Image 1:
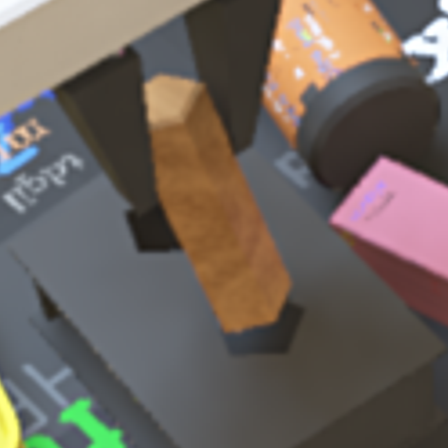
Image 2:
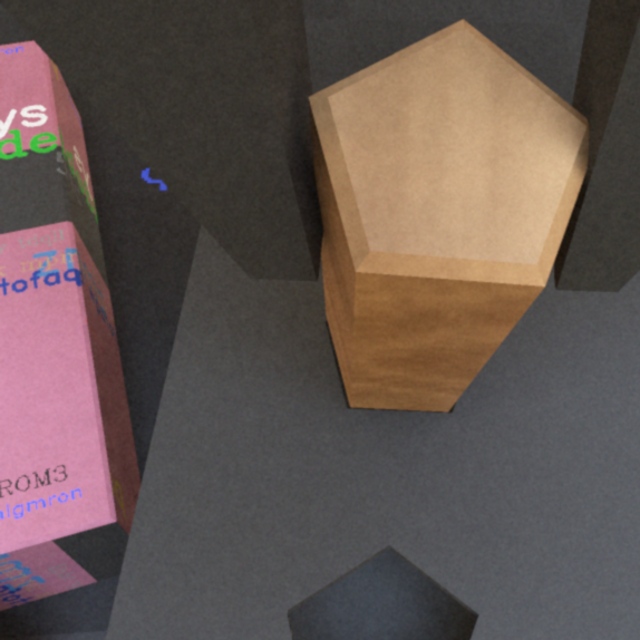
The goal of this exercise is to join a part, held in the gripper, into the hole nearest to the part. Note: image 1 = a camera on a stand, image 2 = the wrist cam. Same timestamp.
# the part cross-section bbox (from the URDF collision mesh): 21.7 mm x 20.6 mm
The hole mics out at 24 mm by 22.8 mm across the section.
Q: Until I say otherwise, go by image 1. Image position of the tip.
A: (252, 305)
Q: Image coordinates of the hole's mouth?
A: (259, 322)
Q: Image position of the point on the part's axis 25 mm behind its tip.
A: (218, 232)
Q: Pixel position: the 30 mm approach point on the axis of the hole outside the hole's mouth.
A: (248, 247)
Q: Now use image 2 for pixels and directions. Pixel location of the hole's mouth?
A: (404, 348)
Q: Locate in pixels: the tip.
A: (402, 346)
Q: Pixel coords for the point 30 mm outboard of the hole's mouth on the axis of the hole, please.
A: (401, 223)
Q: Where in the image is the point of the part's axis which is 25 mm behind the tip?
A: (416, 300)
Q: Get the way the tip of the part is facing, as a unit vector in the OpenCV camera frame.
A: [-0.20, 0.22, 0.95]
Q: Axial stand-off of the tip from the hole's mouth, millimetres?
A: 5 mm
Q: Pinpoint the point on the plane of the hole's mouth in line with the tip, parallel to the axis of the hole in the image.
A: (403, 362)
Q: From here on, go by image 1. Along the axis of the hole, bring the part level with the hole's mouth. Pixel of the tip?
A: (254, 316)
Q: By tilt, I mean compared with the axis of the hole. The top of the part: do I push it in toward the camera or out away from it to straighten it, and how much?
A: In toward the camera, 13 degrees
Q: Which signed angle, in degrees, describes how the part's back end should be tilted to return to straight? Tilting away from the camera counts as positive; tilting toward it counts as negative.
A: -13°
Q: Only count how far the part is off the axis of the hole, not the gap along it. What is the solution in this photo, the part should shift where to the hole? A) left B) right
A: B
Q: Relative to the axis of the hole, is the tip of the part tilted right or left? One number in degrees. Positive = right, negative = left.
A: 13
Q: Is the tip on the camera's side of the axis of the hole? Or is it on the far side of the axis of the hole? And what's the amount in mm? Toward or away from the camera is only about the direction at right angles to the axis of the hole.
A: 2 mm to the far side
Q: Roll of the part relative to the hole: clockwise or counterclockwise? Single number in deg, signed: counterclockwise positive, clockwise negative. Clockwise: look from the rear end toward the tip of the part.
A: 1
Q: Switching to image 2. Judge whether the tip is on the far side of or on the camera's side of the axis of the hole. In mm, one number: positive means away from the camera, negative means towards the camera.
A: -2
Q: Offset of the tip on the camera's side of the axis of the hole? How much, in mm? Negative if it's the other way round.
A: 2
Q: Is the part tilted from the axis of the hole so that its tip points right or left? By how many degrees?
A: 4° left
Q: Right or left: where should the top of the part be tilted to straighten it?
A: left
